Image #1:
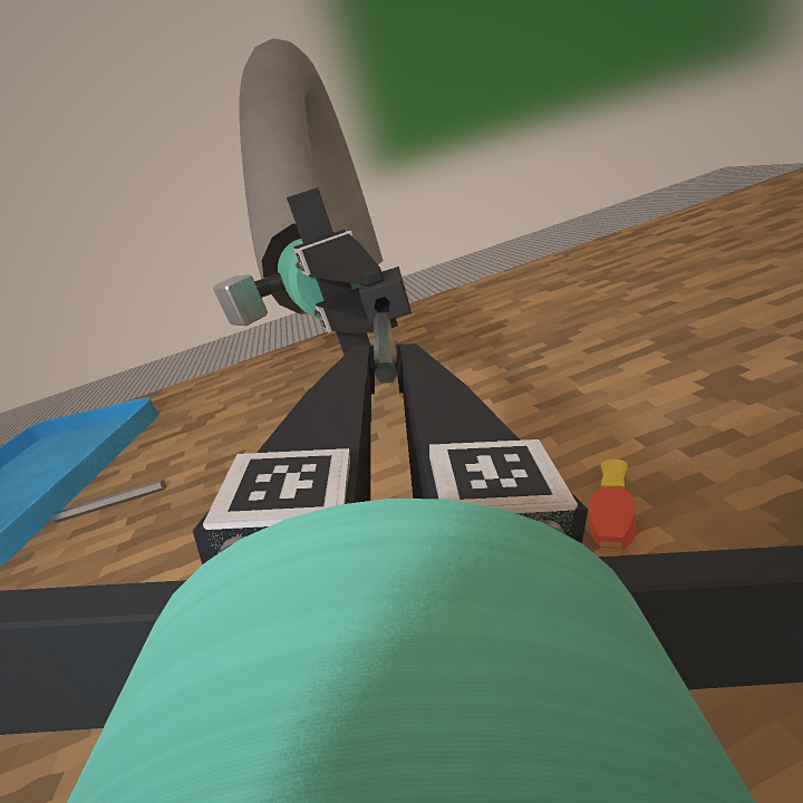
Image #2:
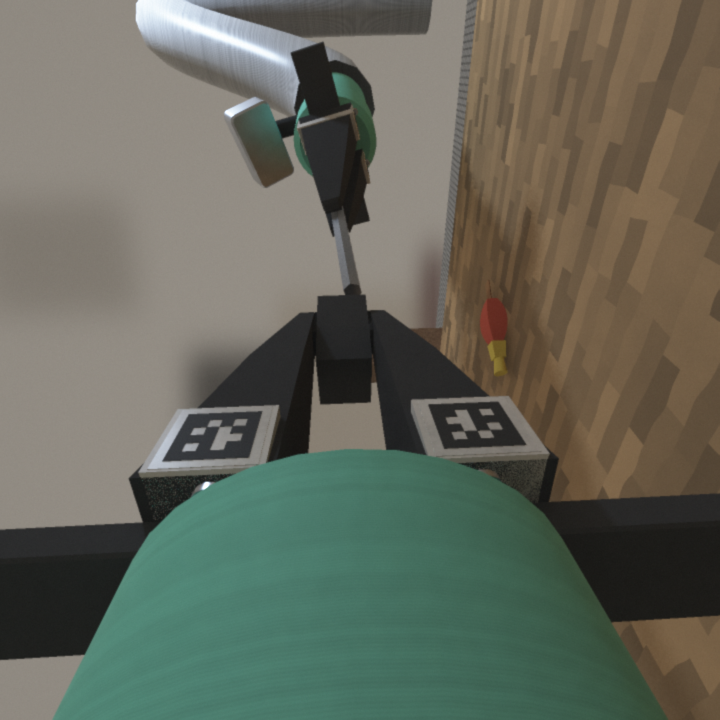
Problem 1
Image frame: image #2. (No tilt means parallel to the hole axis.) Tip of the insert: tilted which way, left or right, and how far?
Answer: 4° to the right
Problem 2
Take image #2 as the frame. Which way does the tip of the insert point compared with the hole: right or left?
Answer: Right
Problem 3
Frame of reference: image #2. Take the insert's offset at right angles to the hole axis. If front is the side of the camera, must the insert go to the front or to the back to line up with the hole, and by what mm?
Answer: To the back, 1.7 mm.
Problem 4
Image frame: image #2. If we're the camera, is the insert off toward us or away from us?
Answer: toward us
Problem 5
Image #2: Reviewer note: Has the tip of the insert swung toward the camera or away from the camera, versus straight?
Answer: The tip has swung 2° toward the camera.
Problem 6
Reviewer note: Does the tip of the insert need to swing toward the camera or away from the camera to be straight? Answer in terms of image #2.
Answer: The tip needs to swing 2° away from the camera.
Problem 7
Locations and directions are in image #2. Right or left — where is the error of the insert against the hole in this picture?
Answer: Right
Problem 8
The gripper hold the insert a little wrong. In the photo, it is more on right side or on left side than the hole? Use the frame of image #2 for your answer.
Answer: Right side
